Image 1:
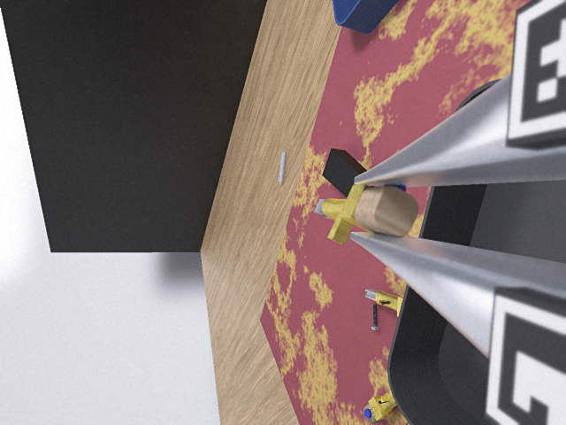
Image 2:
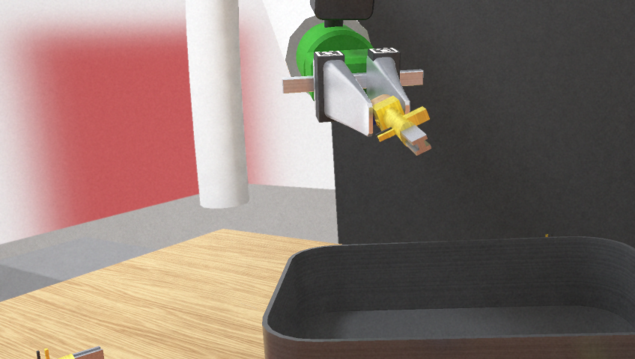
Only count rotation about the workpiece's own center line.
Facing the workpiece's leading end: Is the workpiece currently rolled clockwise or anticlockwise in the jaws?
anticlockwise
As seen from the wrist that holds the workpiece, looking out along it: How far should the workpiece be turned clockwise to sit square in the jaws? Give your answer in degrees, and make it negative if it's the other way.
-22.5
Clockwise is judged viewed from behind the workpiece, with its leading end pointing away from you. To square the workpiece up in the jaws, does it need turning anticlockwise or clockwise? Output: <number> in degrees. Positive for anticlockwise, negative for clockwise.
22.5
